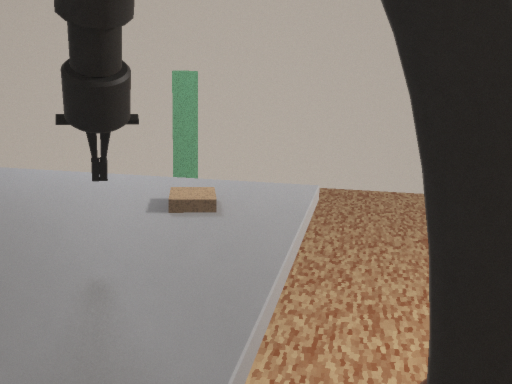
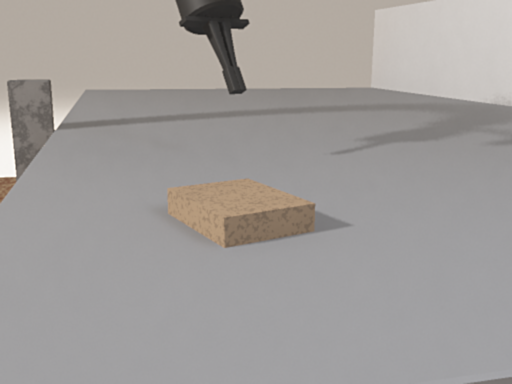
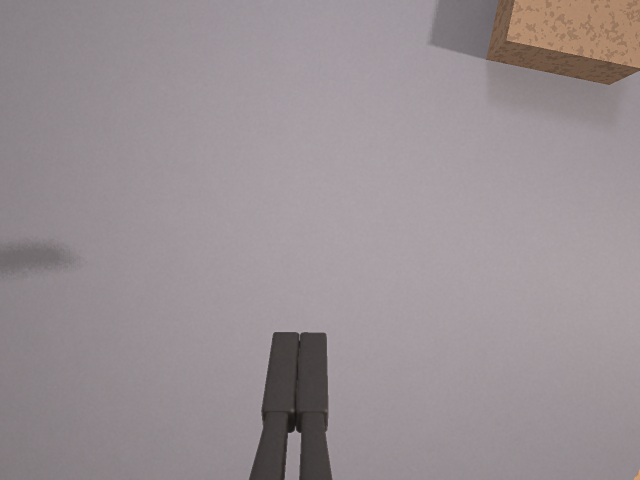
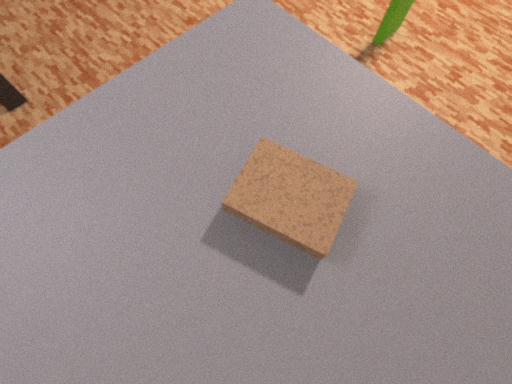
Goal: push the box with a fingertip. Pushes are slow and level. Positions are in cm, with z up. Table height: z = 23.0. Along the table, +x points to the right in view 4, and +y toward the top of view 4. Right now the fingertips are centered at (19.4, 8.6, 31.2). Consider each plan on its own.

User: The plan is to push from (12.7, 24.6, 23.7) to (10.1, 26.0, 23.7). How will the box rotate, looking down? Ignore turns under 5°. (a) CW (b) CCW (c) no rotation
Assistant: c

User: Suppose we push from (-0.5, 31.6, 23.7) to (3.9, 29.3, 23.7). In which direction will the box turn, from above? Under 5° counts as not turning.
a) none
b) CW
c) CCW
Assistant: a

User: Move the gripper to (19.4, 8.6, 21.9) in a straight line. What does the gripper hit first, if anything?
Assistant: The table

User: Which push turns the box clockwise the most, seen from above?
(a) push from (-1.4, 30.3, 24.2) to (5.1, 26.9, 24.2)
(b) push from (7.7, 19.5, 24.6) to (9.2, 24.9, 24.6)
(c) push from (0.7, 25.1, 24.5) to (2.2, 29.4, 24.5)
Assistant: (c)

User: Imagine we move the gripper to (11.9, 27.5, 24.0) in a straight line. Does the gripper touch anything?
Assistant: Yes.
